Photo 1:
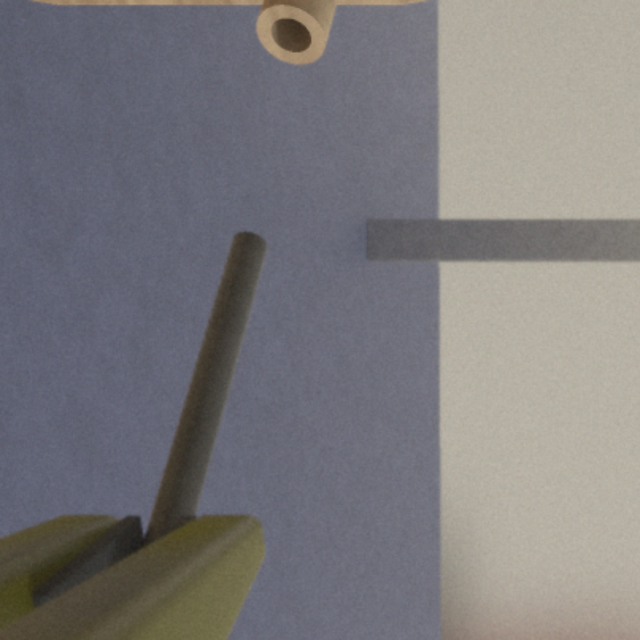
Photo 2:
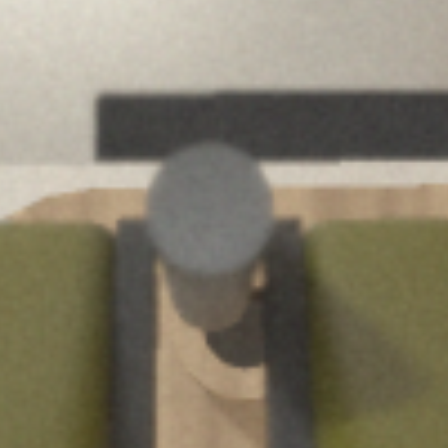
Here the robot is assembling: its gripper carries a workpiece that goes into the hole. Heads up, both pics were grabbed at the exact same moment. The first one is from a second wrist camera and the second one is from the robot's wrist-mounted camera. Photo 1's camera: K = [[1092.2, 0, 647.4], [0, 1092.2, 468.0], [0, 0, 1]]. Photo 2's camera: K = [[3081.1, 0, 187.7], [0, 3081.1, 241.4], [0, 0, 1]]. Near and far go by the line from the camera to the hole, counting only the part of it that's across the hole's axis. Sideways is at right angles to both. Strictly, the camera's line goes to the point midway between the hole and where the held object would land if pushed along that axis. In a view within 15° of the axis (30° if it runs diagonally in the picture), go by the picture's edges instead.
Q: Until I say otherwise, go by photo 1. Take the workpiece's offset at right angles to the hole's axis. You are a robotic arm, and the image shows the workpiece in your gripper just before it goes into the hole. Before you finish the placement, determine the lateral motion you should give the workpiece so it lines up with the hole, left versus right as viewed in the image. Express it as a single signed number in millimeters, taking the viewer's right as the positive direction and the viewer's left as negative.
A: -2.2 mm

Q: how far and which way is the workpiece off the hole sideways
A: 2.2 mm right

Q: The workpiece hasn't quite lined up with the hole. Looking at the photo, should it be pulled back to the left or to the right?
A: It should be pulled back to the left.
